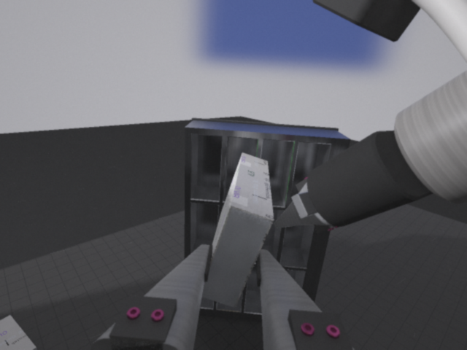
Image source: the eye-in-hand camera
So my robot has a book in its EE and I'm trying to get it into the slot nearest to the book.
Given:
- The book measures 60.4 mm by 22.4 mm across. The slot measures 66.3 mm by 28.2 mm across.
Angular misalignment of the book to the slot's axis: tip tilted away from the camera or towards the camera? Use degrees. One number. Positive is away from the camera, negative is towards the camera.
1
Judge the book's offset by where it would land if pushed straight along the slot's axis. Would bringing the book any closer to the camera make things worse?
No
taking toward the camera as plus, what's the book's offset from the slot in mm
-6.1 mm
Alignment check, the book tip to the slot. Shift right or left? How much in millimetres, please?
4.0 mm left
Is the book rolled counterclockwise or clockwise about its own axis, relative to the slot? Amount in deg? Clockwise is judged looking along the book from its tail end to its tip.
14° clockwise
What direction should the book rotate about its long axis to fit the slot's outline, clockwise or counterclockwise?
counterclockwise
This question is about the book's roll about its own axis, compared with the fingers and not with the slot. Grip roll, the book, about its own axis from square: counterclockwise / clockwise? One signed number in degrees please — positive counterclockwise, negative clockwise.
-14
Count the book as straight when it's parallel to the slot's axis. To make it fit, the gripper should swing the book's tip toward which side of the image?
Left
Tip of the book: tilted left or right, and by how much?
Right by 2°
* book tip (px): (243, 187)
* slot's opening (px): (239, 171)
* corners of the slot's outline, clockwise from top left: (227, 136), (257, 139), (251, 204), (223, 201)
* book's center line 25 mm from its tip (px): (241, 199)
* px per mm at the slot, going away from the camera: 1.0
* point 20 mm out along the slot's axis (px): (239, 179)
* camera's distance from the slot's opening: 26.3 cm
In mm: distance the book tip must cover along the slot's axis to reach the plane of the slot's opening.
Unclear from this far: roughly 18 to 45 mm. A closer look would help.
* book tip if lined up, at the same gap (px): (239, 181)
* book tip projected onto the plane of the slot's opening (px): (243, 178)
